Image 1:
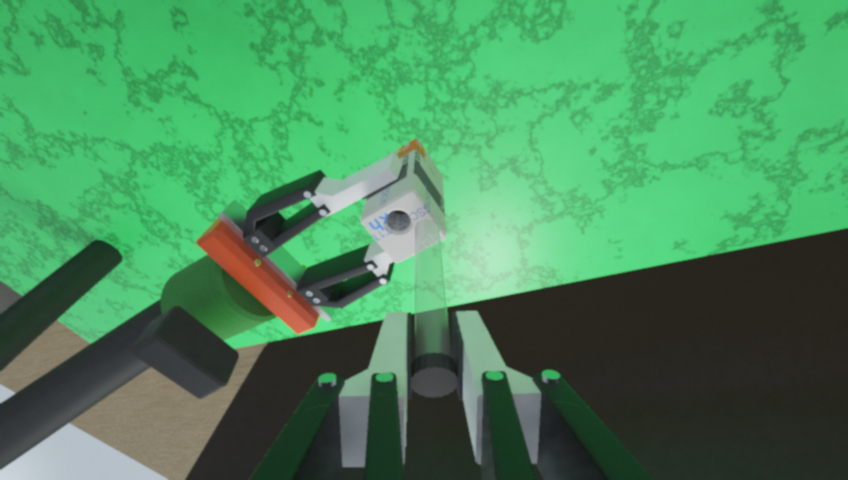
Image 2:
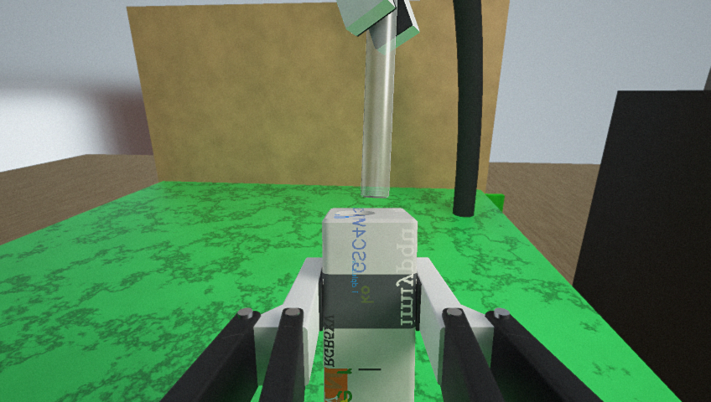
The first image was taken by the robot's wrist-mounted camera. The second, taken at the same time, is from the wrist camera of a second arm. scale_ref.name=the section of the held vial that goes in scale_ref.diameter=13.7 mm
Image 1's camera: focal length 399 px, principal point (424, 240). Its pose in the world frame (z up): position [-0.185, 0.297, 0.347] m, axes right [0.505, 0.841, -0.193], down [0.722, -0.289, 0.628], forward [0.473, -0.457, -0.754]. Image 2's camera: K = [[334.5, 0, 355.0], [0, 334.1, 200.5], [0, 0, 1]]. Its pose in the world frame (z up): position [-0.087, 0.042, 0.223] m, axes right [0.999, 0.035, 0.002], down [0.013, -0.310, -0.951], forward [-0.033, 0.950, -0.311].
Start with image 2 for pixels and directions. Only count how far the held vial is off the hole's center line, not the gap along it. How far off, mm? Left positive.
-9.0 mm
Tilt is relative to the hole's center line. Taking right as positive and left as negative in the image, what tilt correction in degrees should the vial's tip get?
2°
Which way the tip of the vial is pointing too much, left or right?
It points too much to the left.
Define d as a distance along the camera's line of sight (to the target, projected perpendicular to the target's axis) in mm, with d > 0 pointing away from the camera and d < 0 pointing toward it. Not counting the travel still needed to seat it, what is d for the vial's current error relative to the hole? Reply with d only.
13.9
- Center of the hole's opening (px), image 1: (398, 222)
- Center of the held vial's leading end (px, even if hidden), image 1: (426, 228)
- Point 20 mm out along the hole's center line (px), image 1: (395, 241)
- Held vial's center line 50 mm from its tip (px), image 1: (429, 287)
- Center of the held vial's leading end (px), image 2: (374, 197)
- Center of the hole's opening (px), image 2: (355, 212)
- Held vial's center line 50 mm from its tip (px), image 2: (378, 91)
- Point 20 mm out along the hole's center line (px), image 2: (355, 168)
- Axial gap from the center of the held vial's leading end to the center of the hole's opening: 6.0 mm
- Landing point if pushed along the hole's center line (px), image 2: (374, 209)
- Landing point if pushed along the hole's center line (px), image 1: (427, 223)
